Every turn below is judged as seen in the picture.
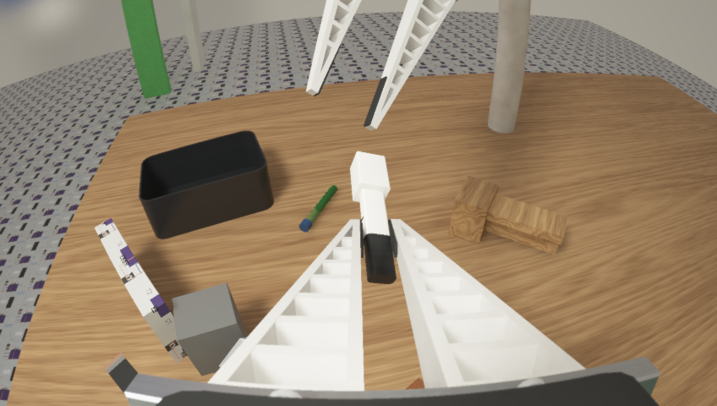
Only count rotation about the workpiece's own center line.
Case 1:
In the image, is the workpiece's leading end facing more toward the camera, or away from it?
away
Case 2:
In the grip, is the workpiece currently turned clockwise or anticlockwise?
clockwise
